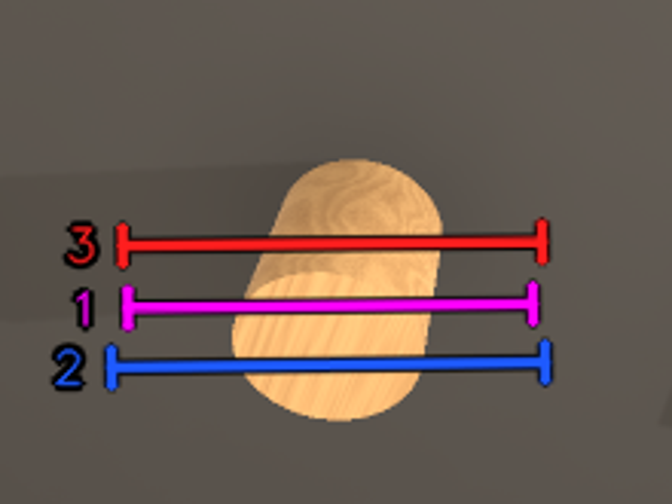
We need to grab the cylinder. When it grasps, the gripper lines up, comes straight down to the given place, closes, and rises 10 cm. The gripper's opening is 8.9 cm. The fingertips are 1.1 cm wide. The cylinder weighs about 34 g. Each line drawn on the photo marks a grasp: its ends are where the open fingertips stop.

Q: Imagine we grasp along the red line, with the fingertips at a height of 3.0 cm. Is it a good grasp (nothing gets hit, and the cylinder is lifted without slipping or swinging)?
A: Yes
